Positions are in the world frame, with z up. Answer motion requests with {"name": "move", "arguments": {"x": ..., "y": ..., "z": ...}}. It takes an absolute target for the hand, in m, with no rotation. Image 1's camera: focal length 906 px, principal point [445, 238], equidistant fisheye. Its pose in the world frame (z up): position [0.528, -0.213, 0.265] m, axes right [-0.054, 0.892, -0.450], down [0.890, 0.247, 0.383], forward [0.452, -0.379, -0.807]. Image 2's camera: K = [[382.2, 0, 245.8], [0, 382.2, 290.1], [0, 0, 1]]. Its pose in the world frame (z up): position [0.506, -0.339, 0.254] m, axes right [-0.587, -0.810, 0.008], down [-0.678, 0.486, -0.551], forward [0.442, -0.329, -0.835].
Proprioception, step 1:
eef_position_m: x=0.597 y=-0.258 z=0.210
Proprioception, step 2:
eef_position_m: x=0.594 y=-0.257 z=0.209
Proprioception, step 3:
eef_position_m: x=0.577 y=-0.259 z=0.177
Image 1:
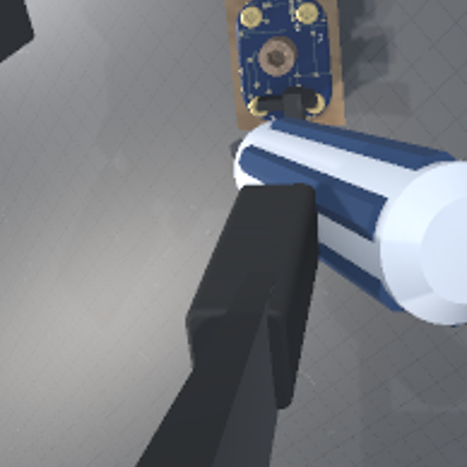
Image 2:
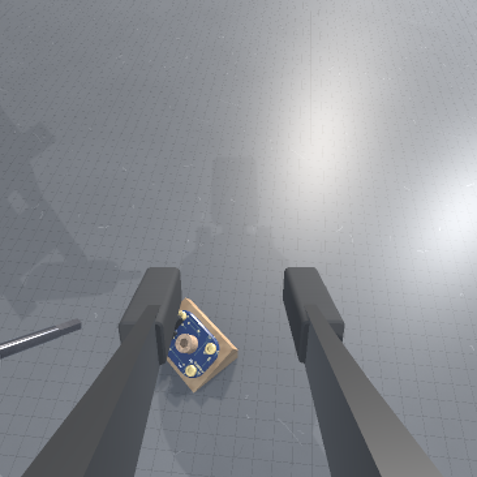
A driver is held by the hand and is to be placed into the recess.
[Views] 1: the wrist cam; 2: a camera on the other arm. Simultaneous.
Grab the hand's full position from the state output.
x=0.577 y=-0.259 z=0.177
